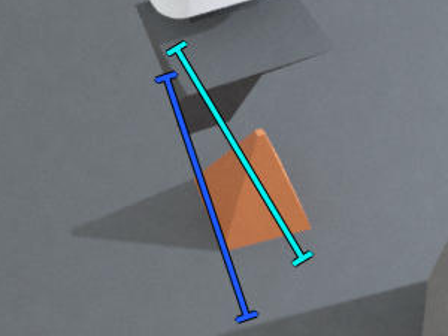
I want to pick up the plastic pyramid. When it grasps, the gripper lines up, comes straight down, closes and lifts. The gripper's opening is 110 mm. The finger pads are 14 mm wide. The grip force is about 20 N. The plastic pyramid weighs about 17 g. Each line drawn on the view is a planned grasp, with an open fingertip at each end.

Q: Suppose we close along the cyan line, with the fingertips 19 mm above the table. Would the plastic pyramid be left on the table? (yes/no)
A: no
